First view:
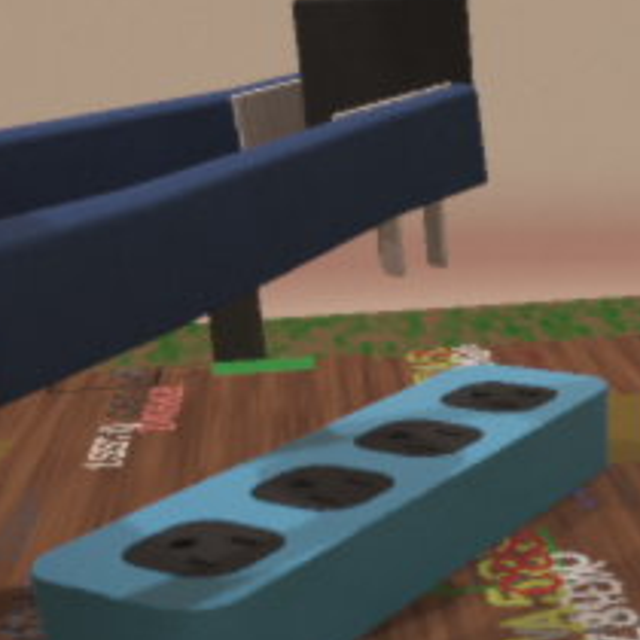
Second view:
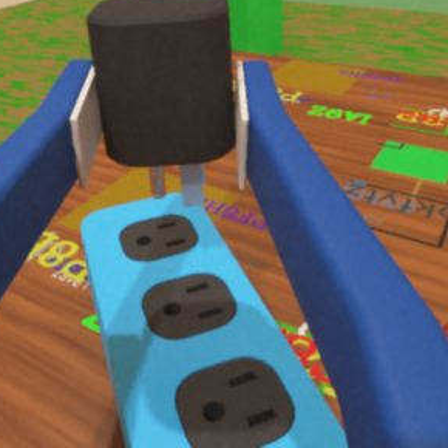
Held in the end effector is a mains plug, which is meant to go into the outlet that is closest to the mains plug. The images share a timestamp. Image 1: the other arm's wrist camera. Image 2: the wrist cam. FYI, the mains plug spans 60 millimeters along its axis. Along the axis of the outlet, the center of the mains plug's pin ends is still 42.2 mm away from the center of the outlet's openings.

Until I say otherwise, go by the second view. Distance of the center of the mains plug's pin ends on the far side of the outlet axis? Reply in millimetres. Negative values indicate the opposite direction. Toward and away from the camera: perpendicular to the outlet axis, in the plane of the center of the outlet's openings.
-0.5
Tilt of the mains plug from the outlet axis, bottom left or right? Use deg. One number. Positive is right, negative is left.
1
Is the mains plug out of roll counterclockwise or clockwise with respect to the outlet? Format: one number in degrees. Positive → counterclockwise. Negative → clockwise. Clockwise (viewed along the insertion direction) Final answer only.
-20
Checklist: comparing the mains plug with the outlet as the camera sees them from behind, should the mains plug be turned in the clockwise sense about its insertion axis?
No
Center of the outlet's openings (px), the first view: (419, 437)
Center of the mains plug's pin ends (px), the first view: (404, 268)
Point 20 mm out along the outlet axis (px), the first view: (414, 359)
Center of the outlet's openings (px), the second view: (188, 303)
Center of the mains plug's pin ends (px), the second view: (178, 195)
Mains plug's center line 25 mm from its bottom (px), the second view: (170, 121)
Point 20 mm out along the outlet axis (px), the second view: (185, 253)
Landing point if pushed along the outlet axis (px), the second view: (186, 304)
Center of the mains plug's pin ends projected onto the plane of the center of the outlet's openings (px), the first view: (415, 437)
